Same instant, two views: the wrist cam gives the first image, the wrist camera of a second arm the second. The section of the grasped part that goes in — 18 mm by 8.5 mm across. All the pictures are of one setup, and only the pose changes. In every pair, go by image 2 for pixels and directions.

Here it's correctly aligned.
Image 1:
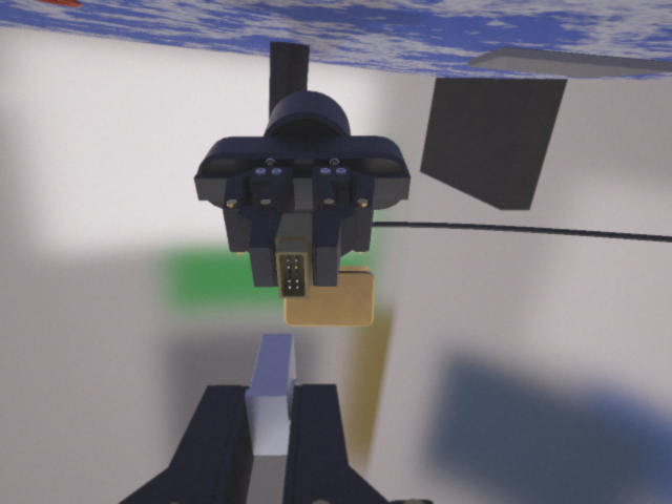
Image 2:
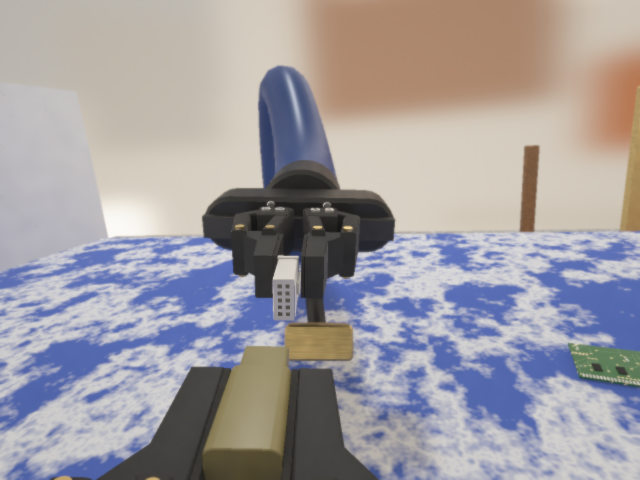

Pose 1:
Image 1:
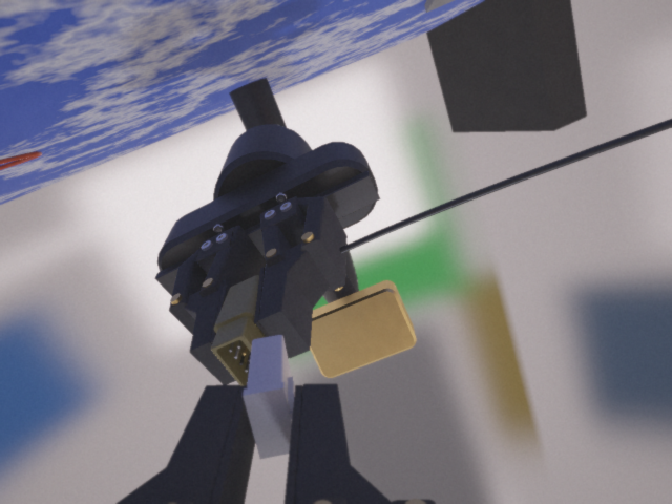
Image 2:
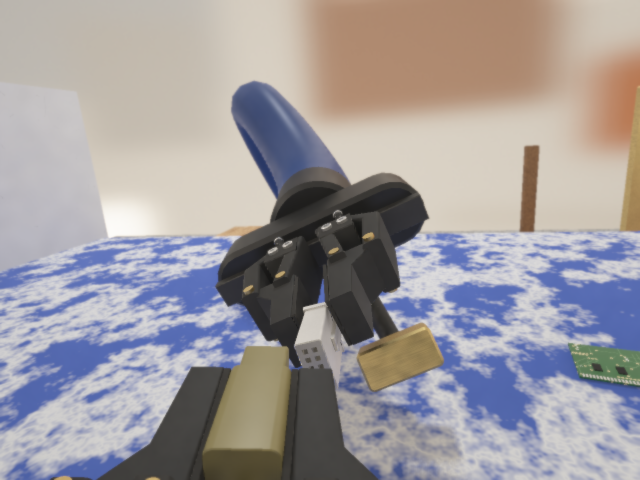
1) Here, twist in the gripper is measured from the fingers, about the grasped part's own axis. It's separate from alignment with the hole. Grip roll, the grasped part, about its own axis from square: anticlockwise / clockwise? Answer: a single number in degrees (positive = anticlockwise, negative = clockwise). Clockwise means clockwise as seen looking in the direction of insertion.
7.0

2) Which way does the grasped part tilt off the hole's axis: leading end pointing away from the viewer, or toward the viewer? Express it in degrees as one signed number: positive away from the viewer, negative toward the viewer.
-0.2

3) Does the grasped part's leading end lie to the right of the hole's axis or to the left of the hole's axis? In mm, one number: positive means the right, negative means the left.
13.4

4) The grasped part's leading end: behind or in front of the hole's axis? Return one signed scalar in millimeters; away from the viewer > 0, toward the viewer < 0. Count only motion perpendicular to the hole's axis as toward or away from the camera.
1.7
